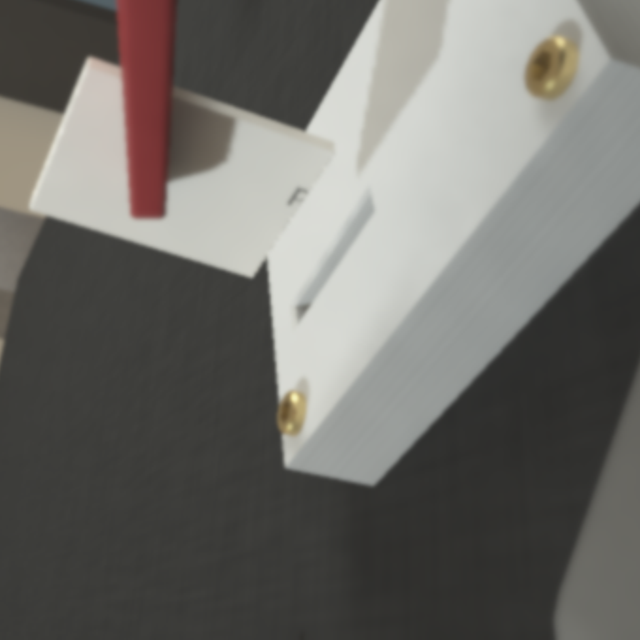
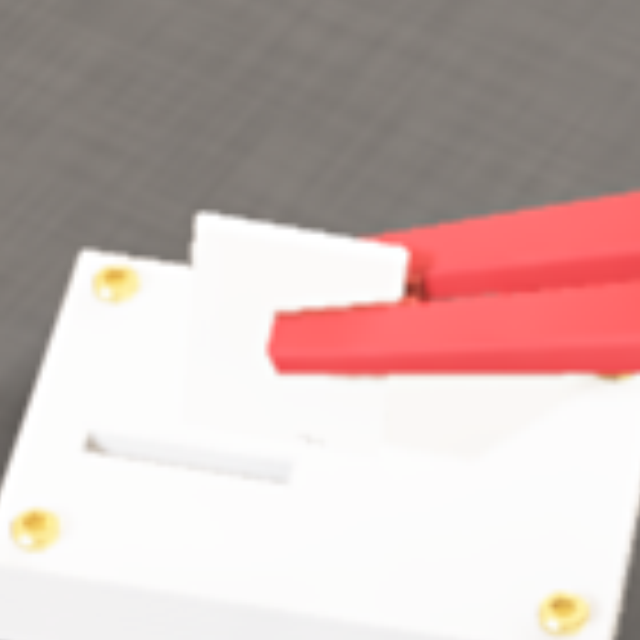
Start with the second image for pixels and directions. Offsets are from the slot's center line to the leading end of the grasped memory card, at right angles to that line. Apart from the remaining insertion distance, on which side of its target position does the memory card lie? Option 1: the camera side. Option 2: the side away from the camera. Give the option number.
1
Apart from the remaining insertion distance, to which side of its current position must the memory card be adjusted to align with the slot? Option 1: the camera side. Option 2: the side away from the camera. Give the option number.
2
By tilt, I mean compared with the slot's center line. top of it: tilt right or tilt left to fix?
left
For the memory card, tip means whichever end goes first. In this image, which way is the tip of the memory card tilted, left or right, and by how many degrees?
Left, 3 degrees
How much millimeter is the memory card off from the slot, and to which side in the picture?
11.2 mm to the right
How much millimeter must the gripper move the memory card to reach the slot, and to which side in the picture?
11.2 mm to the left
